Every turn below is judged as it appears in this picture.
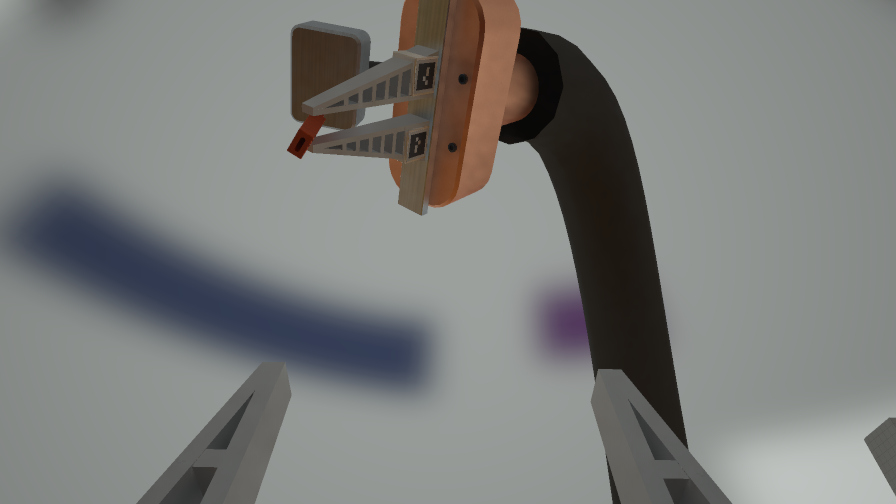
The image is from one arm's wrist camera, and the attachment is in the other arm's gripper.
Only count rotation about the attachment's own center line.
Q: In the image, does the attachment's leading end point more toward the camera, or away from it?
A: toward
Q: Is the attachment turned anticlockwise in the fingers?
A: no
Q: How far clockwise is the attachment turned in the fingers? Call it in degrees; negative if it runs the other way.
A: 28
